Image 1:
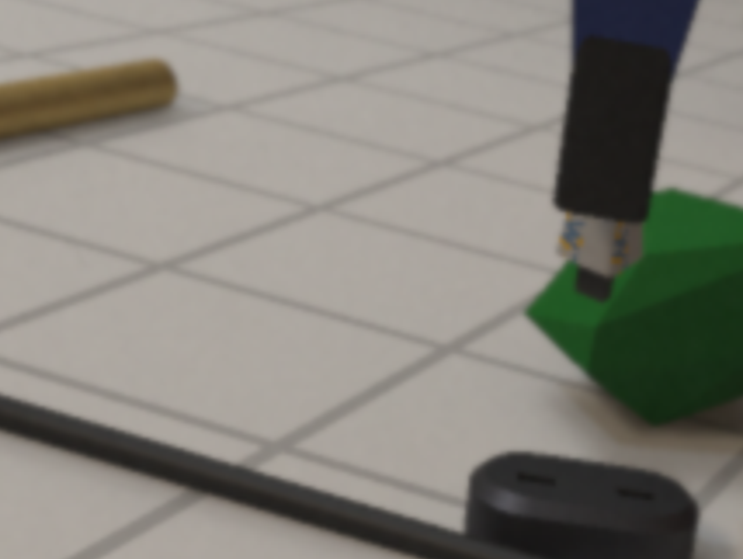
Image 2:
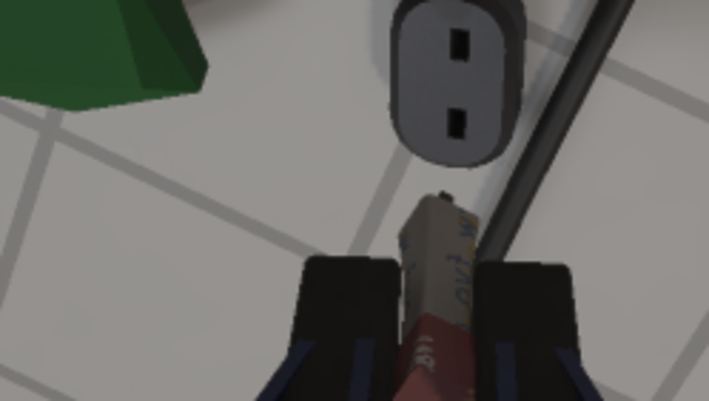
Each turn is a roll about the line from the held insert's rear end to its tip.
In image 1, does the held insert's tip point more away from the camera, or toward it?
Away

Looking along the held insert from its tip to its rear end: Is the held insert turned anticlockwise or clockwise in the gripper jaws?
Anticlockwise

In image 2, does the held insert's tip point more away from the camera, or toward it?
Away

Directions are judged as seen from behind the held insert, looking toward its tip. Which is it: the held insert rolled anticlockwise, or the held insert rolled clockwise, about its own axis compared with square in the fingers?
Clockwise
